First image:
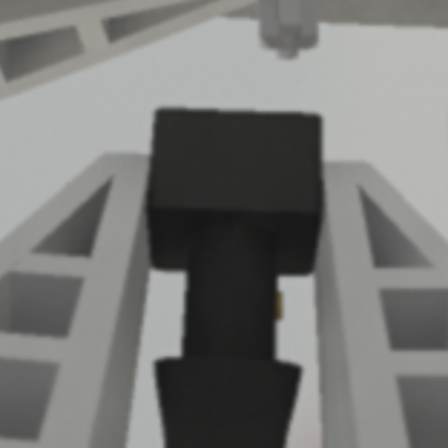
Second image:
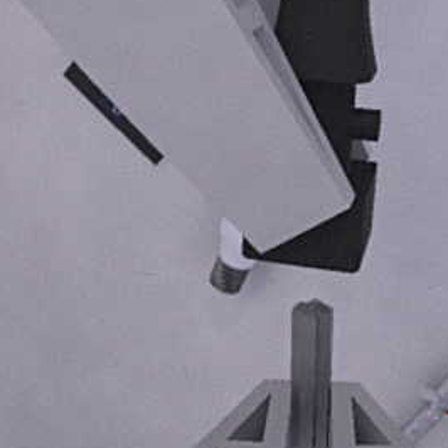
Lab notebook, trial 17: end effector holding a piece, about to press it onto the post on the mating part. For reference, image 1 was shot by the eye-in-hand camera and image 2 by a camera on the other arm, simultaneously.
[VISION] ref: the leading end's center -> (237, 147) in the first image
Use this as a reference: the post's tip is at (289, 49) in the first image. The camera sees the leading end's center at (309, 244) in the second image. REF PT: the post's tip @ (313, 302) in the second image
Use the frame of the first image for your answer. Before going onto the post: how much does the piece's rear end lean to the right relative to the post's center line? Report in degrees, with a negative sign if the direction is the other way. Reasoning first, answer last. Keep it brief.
Leading end at (237, 147)
30 mm back along its center line: (226, 408)
If it were straight, that would be at (248, 403)
The difference has a component of 23.5 px to the left
At about 10.55 px/mm, that's 23.5 / 10.55 = 2.2 mm
Its rear end leans asin(2.2 / 30) = 4° that way, so its leading end points to the right
So: -4
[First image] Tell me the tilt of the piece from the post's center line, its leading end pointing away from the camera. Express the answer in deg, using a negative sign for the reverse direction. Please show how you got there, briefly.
Leading end at (237, 147)
30 mm back along its center line: (226, 408)
If it were straight, that would be at (248, 403)
The difference has a component of 5.1 px further from the camera
At about 3.34 px/mm, that's 5.1 / 3.34 = 1.5 mm
Its rear end leans asin(1.5 / 30) = 3° that way, so its leading end points nearer to the camera
So: -3
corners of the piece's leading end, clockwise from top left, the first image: (153, 104), (324, 111), (313, 184), (158, 178)
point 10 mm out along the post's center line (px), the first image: (295, 122)
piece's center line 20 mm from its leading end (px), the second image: (318, 118)
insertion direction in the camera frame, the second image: [-0.02, 1.00, 0.07]
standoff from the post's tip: 12.8 mm
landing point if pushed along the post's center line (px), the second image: (307, 318)
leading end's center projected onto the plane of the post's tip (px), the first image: (233, 52)
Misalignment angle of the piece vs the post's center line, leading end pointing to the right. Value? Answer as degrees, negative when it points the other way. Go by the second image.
-2
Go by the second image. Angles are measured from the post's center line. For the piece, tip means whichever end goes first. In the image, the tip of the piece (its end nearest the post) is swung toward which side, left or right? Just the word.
left
